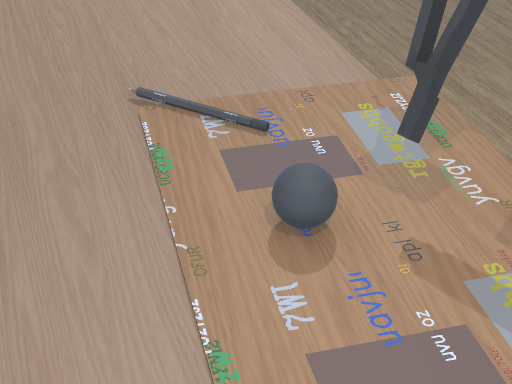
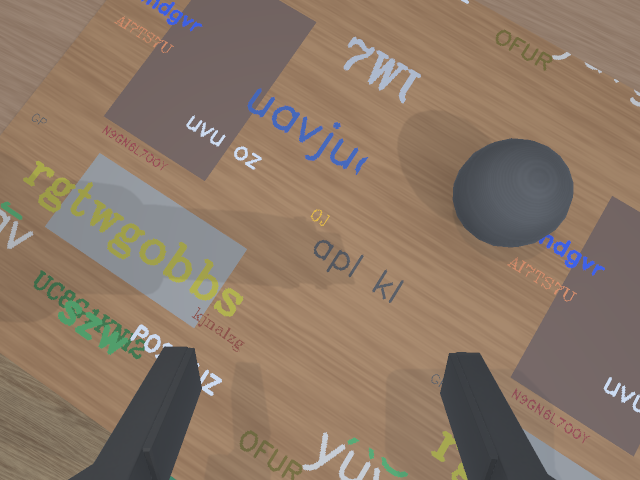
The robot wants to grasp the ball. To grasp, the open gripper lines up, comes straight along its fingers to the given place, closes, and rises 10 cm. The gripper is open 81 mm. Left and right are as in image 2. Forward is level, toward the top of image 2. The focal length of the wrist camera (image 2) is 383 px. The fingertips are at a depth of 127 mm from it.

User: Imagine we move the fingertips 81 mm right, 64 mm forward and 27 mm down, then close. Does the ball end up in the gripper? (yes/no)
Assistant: yes
